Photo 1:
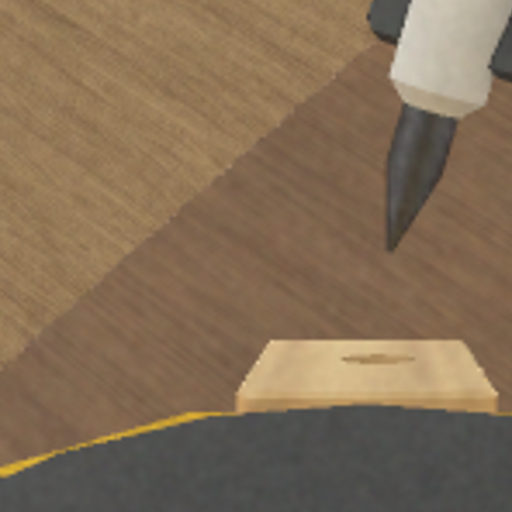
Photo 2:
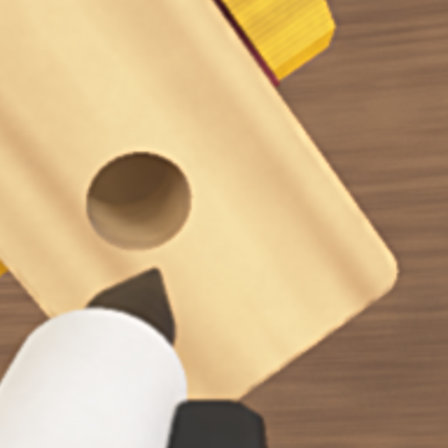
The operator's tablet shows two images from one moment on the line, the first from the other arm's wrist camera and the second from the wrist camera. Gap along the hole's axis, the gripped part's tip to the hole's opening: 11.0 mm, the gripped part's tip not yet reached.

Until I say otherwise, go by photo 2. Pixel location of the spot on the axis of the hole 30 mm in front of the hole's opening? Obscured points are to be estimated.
[210, 370]

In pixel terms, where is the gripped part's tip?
[154, 273]

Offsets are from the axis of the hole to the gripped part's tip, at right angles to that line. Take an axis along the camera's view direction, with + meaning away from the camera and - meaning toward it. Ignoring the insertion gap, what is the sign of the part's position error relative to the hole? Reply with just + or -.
+

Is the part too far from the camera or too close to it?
Too far from the camera, by 1.0 mm.

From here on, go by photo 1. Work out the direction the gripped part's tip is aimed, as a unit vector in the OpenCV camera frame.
[-0.28, 0.94, 0.20]

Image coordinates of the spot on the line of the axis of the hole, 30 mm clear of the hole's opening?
[378, 64]

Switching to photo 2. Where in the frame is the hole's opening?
[139, 201]

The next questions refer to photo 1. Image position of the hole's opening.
[378, 359]

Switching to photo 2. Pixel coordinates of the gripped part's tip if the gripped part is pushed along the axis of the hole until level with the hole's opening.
[133, 219]

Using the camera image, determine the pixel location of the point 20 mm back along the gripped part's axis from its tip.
[89, 412]

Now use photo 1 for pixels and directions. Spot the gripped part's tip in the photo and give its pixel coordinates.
[389, 251]

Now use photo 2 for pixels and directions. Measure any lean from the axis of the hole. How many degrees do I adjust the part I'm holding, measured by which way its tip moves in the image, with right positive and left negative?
-18°

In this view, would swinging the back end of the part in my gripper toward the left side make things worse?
Yes

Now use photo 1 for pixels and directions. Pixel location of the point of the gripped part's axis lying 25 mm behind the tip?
[460, 14]

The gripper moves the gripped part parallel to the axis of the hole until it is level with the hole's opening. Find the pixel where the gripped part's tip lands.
[388, 358]

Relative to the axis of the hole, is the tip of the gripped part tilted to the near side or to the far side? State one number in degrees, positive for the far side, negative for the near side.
9

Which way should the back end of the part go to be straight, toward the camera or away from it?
Away from the camera, by 9°.
